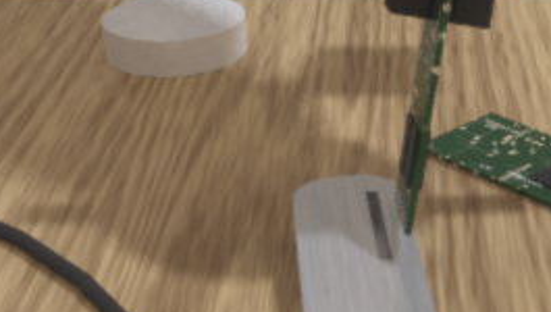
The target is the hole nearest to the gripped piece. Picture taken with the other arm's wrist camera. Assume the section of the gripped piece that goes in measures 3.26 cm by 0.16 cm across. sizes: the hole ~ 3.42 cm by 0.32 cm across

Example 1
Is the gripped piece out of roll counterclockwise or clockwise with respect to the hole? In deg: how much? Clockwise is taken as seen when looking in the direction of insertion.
4 deg clockwise
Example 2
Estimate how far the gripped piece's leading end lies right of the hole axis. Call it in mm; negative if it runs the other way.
5.8
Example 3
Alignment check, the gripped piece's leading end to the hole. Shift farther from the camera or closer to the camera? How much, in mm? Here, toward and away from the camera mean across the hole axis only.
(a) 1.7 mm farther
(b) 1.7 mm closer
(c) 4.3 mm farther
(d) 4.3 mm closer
c
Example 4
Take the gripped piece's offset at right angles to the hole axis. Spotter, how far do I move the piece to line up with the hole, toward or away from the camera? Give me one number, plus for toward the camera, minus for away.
-4.3 mm
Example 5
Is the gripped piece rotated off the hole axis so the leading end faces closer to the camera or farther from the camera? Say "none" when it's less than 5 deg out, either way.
closer
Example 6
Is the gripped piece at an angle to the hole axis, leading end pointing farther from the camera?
no
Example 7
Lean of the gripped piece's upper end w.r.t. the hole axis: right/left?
right
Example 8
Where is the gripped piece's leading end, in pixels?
(402, 217)
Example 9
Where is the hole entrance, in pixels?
(378, 223)
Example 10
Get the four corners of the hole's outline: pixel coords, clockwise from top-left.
(365, 191), (377, 190), (393, 259), (379, 260)
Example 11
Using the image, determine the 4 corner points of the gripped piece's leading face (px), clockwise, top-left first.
(394, 199), (400, 200), (411, 236), (404, 235)
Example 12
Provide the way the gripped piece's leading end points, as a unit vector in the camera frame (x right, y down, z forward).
[-0.17, 0.97, 0.18]
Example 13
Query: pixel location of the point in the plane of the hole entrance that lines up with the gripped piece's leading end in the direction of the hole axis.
(402, 232)
